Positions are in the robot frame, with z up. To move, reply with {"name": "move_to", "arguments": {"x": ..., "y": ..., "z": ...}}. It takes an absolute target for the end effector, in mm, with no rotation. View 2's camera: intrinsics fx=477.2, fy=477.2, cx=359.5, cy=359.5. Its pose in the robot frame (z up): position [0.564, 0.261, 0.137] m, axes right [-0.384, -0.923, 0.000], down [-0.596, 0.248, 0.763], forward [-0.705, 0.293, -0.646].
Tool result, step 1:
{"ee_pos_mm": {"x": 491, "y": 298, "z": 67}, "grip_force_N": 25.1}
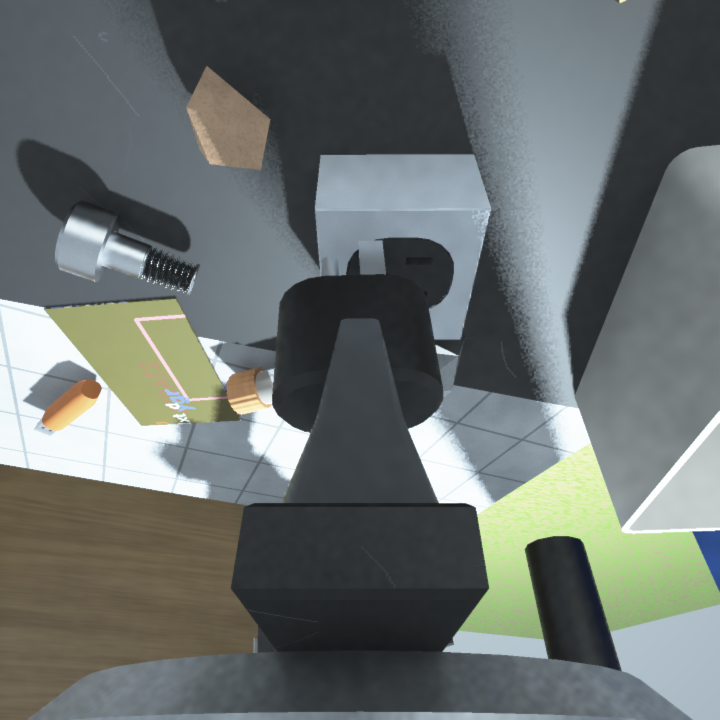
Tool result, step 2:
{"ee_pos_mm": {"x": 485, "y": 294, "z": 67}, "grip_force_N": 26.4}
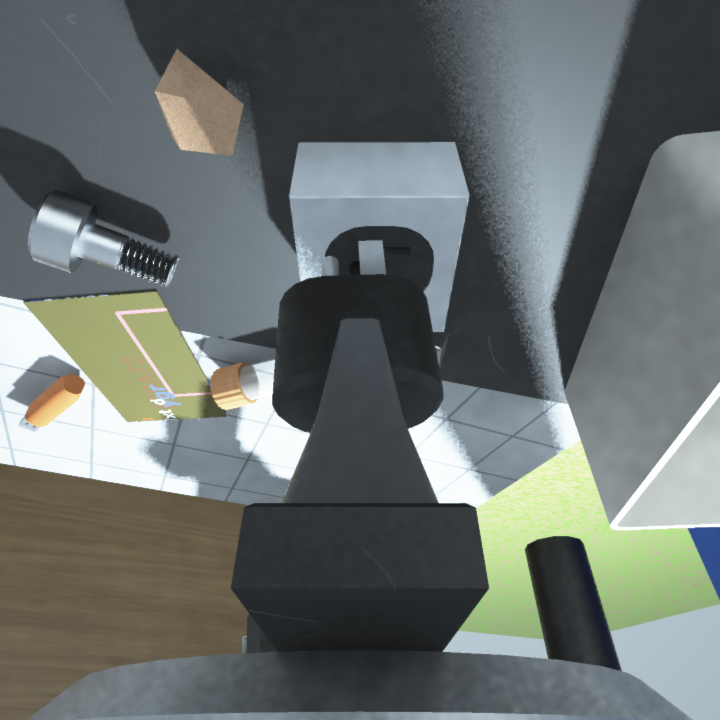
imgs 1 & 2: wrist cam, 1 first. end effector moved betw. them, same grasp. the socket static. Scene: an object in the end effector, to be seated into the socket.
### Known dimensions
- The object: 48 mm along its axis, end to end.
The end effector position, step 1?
{"x": 491, "y": 298, "z": 67}
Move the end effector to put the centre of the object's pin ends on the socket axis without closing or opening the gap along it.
{"name": "move_to", "arguments": {"x": 477, "y": 289, "z": 67}}
